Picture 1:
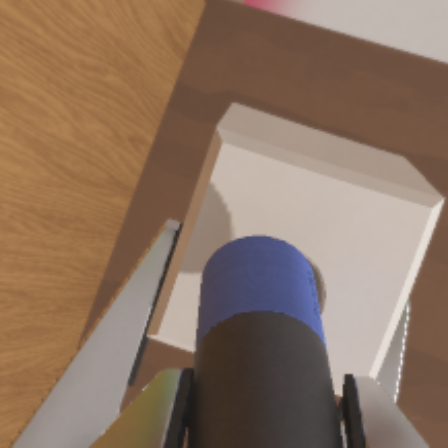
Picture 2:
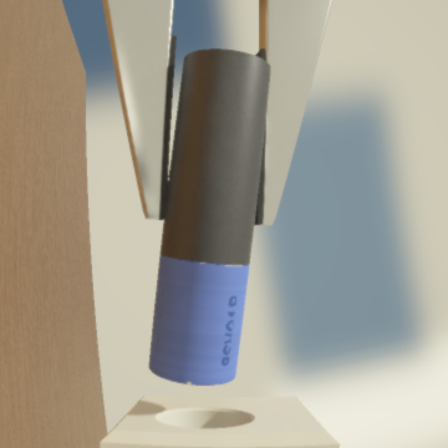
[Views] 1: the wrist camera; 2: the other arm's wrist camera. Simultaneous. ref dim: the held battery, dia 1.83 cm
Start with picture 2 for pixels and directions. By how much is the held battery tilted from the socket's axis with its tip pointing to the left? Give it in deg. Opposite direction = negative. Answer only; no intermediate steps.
+6
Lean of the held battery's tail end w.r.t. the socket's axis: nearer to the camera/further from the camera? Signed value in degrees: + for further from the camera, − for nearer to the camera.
-10
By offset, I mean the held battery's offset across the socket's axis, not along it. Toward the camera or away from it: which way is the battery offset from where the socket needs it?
Away
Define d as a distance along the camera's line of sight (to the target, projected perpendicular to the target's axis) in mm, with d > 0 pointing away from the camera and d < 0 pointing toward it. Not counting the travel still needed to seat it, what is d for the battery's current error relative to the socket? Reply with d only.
4
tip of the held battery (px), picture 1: (257, 283)
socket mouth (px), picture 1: (267, 295)
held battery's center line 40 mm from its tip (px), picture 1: (264, 438)
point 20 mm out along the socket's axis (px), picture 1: (265, 336)
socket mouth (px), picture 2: (205, 417)
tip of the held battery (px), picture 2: (192, 372)
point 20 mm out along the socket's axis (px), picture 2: (206, 319)
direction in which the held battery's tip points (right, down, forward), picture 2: [-0.11, 0.99, 0.00]
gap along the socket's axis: 9 mm
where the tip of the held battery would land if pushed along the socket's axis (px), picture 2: (191, 412)
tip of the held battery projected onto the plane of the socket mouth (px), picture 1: (259, 268)
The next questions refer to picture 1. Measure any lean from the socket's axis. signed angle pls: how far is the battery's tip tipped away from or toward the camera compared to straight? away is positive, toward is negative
-11°
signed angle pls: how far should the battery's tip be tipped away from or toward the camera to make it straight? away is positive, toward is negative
+11°
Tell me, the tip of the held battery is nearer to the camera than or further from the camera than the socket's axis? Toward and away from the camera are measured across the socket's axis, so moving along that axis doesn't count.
nearer
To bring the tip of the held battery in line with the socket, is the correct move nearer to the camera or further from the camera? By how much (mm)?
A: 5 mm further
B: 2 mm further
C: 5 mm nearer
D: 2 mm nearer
A
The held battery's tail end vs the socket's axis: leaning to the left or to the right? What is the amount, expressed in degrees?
right, 4°
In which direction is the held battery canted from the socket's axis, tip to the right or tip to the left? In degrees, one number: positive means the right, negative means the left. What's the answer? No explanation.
-4
